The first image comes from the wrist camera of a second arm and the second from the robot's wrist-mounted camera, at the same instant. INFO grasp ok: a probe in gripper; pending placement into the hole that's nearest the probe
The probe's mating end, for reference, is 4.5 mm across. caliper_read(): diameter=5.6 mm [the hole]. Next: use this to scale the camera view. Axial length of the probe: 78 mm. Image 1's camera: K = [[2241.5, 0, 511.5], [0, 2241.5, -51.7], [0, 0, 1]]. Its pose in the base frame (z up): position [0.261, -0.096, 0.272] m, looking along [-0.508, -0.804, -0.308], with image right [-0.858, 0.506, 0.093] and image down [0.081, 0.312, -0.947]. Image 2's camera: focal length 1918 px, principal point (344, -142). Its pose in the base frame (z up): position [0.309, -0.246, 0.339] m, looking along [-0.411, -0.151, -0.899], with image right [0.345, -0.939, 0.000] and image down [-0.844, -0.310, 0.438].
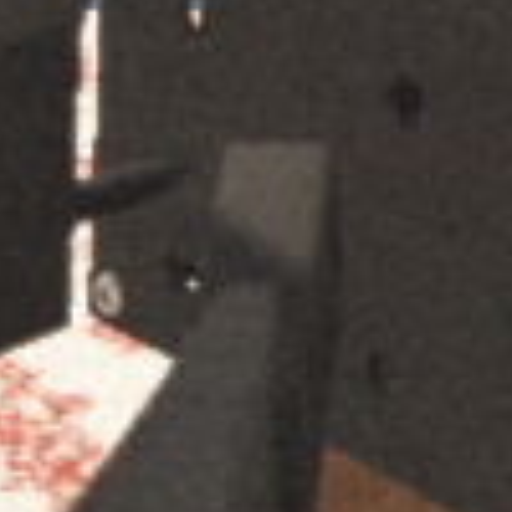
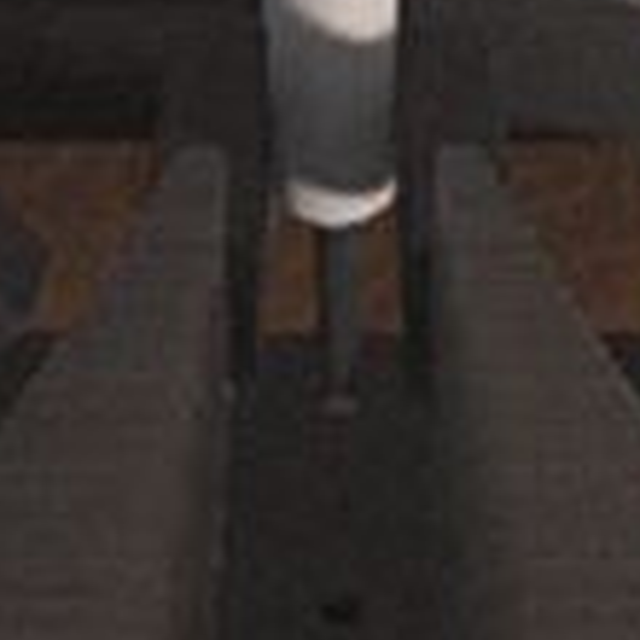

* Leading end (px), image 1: (190, 166)
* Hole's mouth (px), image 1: (404, 102)
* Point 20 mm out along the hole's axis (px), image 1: (283, 144)
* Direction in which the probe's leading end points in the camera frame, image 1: [0.62, -0.16, 0.77]
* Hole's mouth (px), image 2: (339, 604)
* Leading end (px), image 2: (338, 389)
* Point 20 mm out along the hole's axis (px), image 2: (338, 477)
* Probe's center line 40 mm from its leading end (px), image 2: (331, 91)
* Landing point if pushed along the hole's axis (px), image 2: (338, 613)
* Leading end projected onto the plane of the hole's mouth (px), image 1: (405, 91)
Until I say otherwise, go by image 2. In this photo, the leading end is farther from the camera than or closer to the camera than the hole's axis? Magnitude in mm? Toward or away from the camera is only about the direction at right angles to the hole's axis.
Closer, 1 mm
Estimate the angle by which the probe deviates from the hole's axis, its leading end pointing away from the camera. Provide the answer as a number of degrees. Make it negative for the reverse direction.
2
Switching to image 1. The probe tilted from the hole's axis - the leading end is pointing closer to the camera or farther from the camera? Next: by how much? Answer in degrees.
Farther, 2 deg
